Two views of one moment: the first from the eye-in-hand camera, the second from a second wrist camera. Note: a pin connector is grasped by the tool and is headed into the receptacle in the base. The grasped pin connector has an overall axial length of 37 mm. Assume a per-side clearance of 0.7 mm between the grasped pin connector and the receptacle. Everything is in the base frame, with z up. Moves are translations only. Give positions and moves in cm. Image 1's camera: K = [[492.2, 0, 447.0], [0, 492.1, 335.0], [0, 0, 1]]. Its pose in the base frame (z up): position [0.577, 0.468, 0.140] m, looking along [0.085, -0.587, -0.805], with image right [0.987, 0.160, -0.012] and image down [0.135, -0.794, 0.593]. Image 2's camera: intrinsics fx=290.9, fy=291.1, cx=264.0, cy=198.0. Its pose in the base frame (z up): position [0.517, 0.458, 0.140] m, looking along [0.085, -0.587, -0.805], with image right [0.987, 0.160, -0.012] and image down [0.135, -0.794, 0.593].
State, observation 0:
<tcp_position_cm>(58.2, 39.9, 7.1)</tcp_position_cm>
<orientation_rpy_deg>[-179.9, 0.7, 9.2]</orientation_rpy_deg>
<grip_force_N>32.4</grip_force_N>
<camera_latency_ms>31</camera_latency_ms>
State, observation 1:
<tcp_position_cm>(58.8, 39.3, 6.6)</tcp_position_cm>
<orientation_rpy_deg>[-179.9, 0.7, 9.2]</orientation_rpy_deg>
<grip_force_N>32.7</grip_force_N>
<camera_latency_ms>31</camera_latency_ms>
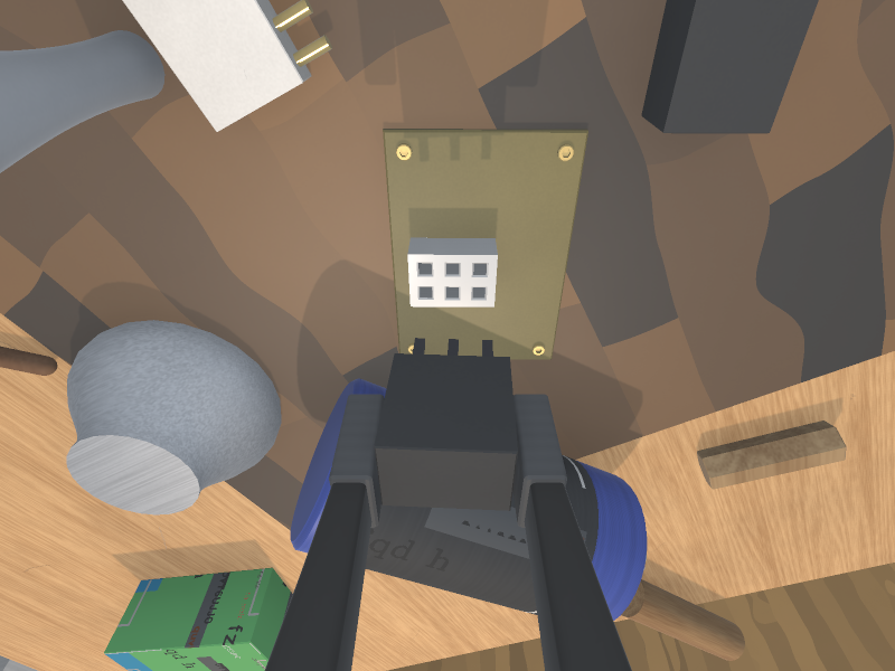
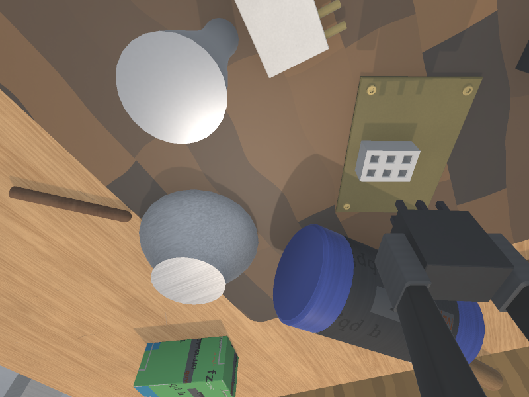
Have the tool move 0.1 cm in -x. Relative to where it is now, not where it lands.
(-0.1, 0.0, 0.0)
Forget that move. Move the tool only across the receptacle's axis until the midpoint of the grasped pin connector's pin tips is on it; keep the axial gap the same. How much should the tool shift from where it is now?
(-0.1, 0.2, 0.0)
